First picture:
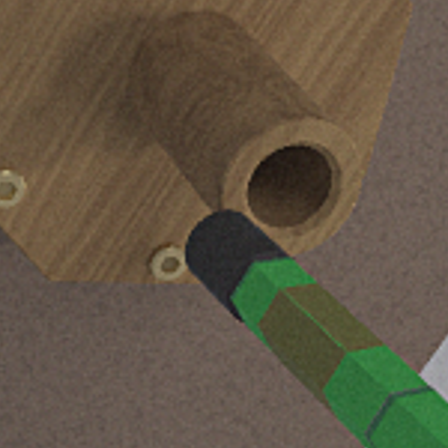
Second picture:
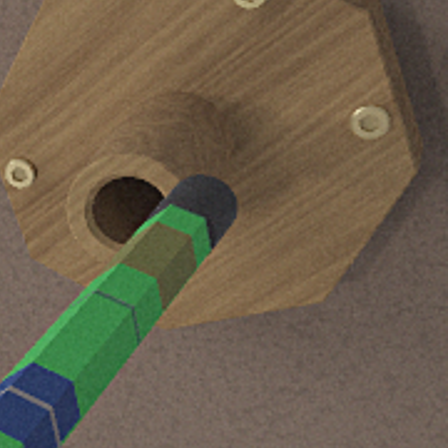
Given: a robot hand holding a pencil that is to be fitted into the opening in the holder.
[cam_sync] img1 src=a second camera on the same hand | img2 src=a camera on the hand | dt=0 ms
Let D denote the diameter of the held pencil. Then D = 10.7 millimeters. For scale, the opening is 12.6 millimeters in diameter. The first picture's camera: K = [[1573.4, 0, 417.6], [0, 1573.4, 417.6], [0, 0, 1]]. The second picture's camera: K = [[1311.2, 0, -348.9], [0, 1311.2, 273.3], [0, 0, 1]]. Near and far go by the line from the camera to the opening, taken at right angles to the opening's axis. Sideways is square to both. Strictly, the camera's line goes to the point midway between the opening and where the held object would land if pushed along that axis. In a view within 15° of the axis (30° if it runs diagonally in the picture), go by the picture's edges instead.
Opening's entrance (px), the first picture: [293, 190]
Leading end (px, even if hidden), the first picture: [217, 243]
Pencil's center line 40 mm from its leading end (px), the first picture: [367, 388]
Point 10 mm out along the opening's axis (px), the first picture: [322, 225]
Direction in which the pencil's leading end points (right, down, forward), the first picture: [-0.53, -0.50, 0.68]
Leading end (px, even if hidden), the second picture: [205, 203]
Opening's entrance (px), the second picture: [128, 213]
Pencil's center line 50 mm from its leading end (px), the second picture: [99, 329]
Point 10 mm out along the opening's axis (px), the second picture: [114, 234]
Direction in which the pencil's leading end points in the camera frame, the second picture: [0.59, -0.39, 0.71]
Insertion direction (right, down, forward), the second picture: [0.51, -0.38, 0.77]
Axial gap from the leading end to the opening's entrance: 0.6 mm
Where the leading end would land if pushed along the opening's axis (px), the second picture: [205, 202]
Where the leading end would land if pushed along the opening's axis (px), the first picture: [215, 240]

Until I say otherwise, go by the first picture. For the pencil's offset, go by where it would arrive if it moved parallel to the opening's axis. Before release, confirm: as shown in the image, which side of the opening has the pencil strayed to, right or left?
Left

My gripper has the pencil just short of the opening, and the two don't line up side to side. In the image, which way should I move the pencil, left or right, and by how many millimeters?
Right, 12.5 mm
